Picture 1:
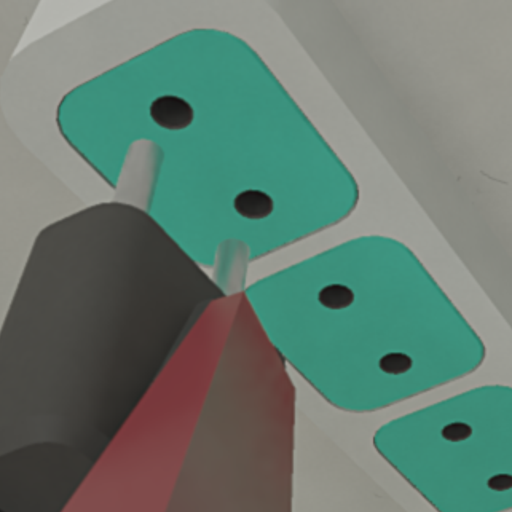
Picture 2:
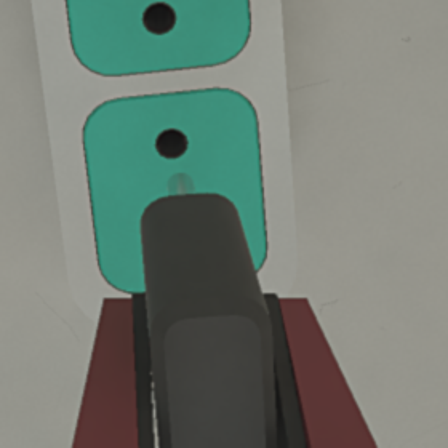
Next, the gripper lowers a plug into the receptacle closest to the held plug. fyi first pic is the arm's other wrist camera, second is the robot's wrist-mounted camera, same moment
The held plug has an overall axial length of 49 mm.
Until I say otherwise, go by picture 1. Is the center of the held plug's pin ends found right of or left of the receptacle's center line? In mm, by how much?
Left, 1.8 mm
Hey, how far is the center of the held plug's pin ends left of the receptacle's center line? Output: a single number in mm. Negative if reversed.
1.8
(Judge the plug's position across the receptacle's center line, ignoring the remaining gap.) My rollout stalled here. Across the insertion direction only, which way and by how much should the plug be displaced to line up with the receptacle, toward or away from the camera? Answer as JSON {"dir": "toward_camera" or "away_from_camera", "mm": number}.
{"dir": "away_from_camera", "mm": 1.6}
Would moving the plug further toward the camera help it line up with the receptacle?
No
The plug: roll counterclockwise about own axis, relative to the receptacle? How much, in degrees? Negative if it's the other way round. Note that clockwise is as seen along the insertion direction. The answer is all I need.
-1
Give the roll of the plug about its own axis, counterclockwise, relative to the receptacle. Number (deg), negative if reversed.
-1
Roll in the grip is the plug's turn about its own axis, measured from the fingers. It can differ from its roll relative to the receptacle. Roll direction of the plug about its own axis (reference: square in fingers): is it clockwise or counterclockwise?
Counterclockwise
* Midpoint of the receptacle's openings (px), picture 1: (214, 160)
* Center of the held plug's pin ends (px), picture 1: (192, 201)
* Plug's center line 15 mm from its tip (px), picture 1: (174, 283)
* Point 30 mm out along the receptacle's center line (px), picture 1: (182, 318)
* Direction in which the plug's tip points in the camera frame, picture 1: [-0.08, -0.63, 0.77]
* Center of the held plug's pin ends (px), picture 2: (183, 236)
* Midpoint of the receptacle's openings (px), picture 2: (176, 194)
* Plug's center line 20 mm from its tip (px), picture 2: (195, 301)
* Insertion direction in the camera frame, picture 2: [0.00, -0.27, 0.96]
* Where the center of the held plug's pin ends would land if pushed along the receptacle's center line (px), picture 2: (178, 206)
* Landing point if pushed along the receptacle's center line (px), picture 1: (203, 149)
